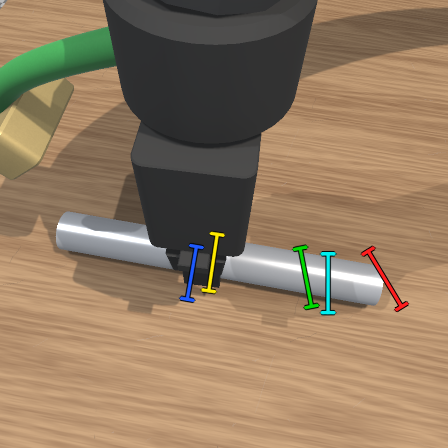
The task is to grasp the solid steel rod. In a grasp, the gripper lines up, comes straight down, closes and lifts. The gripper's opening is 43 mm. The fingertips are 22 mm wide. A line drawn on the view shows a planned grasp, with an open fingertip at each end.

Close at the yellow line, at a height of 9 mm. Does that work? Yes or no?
Yes
